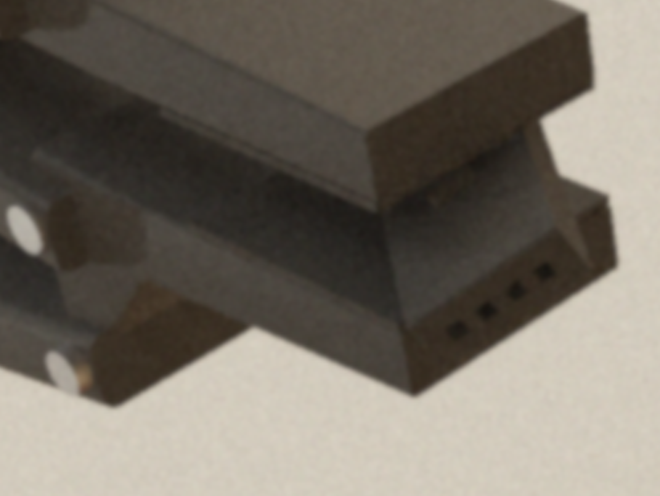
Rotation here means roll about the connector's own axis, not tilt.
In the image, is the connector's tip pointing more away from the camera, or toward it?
Toward
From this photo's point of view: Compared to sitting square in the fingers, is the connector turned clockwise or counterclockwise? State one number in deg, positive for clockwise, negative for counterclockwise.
-27
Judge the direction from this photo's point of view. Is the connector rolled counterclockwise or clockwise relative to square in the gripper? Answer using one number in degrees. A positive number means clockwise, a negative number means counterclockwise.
-27
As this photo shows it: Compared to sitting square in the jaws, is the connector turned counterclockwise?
Yes
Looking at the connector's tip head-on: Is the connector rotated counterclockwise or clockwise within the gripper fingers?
Counterclockwise
